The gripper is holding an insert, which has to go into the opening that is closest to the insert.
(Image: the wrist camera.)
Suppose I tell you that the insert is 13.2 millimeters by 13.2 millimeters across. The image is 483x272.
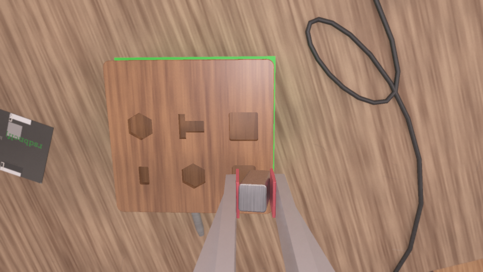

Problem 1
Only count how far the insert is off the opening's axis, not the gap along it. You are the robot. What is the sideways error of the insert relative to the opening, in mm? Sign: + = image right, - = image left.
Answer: +9.7 mm

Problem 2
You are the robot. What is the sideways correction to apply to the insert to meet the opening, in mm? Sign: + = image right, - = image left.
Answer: -9.7 mm

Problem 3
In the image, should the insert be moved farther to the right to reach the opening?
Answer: No

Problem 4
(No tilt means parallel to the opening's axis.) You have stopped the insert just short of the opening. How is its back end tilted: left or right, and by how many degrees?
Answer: Left, 7°

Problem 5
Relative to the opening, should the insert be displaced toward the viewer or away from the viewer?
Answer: Away from the viewer

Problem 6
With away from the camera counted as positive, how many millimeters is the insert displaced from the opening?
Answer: -2.3 mm

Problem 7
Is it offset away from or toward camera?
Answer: Toward

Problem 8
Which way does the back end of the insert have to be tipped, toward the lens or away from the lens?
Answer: Away from the lens
